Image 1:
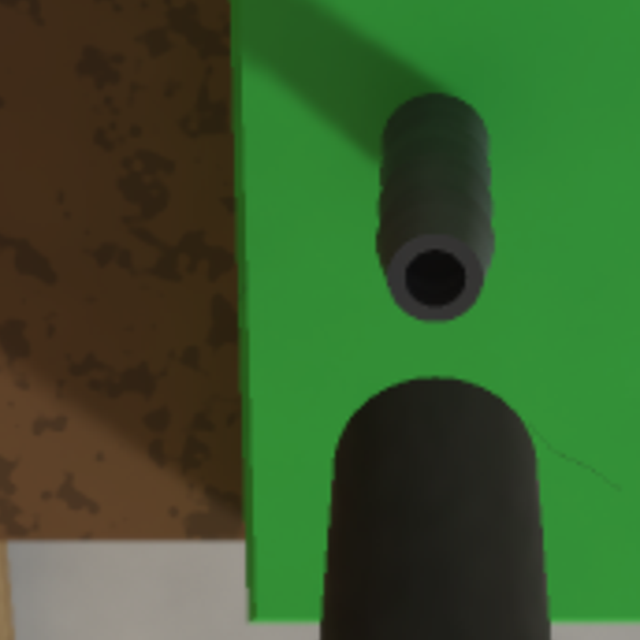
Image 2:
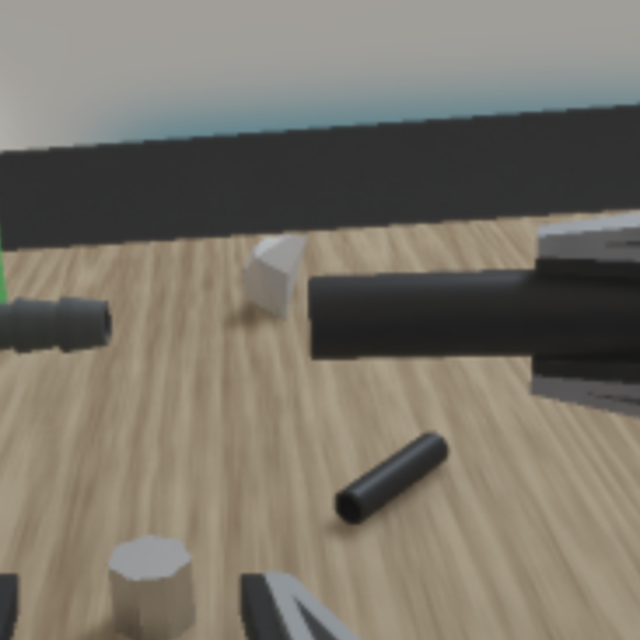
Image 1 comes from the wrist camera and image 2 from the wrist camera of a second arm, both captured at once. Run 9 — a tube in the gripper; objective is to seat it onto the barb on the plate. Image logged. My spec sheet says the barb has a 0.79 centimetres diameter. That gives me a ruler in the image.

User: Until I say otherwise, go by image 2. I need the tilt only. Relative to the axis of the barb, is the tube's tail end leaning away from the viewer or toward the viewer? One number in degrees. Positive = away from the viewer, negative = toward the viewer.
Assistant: 0.0
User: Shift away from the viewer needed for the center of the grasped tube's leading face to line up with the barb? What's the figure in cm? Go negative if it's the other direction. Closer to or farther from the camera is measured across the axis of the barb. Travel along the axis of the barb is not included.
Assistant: 0.00
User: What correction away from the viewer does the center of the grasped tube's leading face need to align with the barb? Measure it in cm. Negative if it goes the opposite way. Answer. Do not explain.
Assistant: 0.00
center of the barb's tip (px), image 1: (435, 278)
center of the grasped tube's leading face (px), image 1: (435, 467)
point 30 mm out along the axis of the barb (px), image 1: (435, 489)
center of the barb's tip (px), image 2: (107, 323)
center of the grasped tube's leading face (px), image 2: (309, 318)
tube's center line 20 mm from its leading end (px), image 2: (466, 313)
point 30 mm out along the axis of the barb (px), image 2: (330, 317)
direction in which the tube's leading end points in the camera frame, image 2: [-0.98, 0.02, 0.18]
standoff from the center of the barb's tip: 2.73 cm
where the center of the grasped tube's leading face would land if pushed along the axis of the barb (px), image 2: (107, 323)
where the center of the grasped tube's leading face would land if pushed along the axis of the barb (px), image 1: (435, 278)
